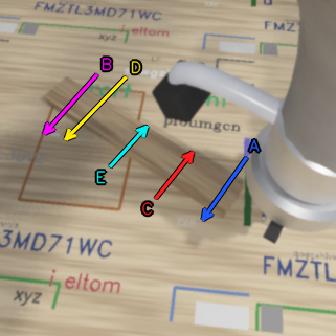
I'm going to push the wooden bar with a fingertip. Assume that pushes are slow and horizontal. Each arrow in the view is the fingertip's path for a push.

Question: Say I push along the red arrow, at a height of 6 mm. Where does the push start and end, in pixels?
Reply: From (156, 197) to (192, 153)

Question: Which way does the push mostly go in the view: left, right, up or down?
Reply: up

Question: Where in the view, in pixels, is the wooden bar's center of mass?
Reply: (137, 141)

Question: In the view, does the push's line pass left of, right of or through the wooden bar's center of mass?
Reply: Right of it

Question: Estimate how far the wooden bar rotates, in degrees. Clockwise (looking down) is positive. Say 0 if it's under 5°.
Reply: -20
